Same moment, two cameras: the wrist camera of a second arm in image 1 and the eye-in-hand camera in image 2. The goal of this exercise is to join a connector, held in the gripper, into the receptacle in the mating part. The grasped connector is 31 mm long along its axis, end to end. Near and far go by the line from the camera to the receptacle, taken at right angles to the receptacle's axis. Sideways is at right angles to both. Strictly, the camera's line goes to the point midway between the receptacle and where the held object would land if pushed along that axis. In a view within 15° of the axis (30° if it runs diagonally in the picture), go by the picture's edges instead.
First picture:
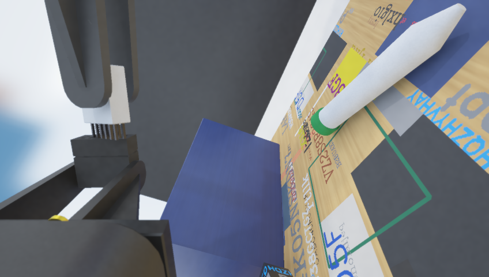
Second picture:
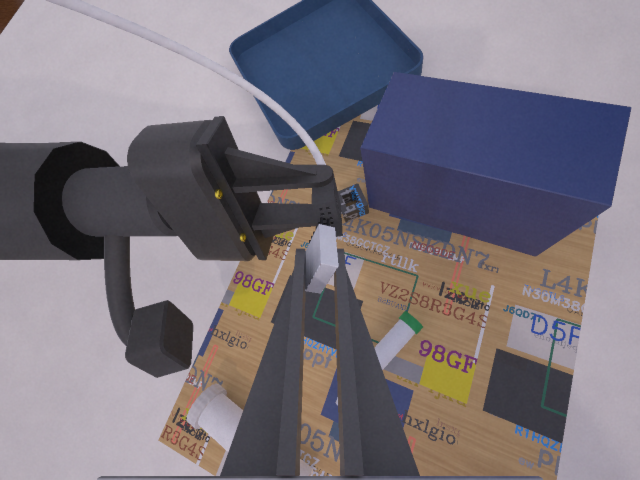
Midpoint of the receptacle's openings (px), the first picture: [104, 136]
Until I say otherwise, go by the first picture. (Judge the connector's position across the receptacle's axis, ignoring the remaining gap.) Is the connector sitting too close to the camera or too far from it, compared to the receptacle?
Too close
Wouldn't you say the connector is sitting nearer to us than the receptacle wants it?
Yes
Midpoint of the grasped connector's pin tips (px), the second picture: [318, 230]
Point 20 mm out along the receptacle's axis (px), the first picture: [99, 93]
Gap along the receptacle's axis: 0.6 mm
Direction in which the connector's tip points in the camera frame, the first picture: [0.03, 0.98, 0.18]
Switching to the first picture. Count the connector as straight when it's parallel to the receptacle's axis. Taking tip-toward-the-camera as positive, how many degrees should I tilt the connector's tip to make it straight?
-3 degrees
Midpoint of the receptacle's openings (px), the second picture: [328, 221]
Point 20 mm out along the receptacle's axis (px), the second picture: [328, 253]
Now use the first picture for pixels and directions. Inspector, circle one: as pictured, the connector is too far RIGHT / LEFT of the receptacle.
Right
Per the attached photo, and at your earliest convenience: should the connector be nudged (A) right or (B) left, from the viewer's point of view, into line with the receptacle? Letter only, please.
B
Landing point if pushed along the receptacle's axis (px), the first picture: [109, 139]
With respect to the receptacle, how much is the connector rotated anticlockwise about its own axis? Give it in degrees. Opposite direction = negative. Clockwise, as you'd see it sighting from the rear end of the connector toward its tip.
-32
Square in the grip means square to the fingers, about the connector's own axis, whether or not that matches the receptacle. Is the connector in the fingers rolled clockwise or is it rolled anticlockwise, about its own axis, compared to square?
Clockwise
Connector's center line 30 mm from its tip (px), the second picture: [320, 278]
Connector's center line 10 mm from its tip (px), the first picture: [105, 115]
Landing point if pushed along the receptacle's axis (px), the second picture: [318, 229]
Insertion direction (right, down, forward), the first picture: [0.01, 0.98, 0.22]
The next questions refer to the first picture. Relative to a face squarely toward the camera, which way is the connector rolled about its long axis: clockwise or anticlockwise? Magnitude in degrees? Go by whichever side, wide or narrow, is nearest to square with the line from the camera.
Anticlockwise, 30 deg
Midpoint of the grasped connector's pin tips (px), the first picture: [108, 137]
